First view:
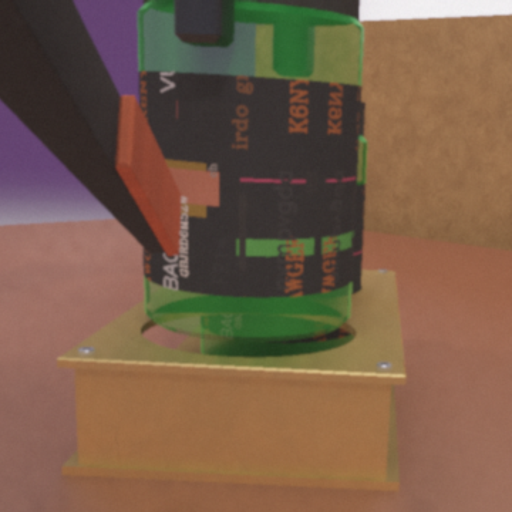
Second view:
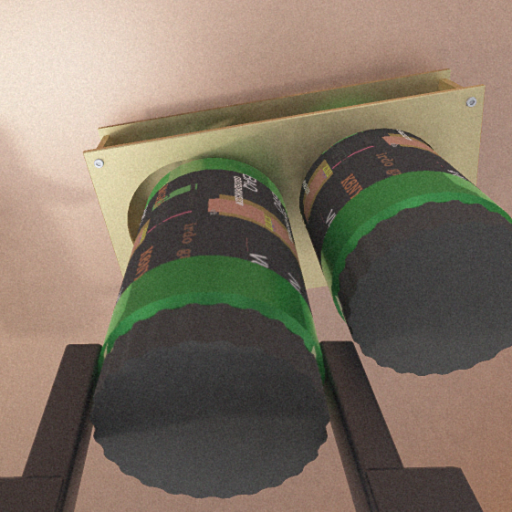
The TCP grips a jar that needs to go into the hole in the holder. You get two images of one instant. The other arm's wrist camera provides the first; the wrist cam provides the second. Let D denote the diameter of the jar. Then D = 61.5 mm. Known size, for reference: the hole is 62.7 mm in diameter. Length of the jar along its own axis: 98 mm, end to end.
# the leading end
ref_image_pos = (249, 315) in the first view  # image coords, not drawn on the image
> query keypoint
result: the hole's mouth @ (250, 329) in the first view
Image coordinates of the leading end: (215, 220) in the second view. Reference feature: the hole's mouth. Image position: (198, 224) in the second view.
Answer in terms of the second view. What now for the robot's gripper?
Shift the jar 8 mm left and 3 mm to the far side. Then guide it straight in.
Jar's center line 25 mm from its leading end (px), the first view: (250, 233)
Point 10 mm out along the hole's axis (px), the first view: (251, 295)
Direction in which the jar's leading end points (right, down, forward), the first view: [-0.06, 0.96, 0.28]
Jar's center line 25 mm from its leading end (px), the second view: (214, 254)
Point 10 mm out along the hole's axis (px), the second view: (197, 236)
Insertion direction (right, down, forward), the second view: [-0.02, -0.44, 0.90]
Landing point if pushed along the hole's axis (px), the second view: (215, 218)
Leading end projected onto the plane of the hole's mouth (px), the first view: (249, 322)
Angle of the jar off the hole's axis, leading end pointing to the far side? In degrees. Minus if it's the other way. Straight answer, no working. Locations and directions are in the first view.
1.9
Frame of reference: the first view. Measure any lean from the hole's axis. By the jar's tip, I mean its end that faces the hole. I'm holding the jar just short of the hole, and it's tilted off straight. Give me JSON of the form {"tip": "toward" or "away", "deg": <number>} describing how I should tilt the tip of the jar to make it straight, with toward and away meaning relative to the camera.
{"tip": "toward", "deg": 1.9}
